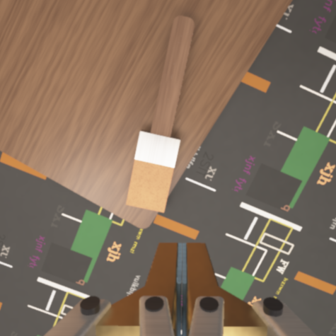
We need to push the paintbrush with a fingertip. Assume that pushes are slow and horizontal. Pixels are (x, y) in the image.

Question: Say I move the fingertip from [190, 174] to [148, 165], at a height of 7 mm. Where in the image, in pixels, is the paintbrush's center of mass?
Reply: [161, 132]

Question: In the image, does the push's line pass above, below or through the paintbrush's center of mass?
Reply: Below it

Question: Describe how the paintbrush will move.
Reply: It slides, and turns clockwise by about 20° (seen from above).
